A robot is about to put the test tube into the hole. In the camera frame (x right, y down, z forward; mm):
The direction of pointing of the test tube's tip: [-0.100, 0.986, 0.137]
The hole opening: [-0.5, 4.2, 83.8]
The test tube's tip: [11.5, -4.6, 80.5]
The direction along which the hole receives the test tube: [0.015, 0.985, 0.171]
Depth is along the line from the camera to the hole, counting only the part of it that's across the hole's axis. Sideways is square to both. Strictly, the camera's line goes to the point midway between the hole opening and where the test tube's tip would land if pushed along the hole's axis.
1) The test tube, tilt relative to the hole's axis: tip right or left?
Left
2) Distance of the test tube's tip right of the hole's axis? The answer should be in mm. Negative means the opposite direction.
12
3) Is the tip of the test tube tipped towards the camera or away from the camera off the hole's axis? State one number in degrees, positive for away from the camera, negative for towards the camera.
-2
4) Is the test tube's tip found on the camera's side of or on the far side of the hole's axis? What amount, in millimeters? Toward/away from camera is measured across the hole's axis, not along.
Camera's side, 1 mm
